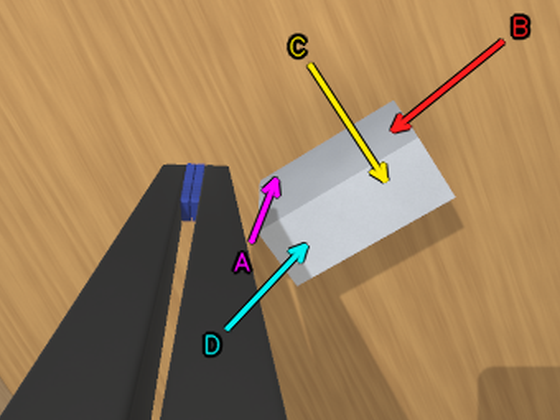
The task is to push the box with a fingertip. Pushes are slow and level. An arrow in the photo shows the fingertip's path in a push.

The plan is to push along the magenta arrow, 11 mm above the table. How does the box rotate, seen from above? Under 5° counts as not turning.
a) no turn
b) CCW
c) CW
c
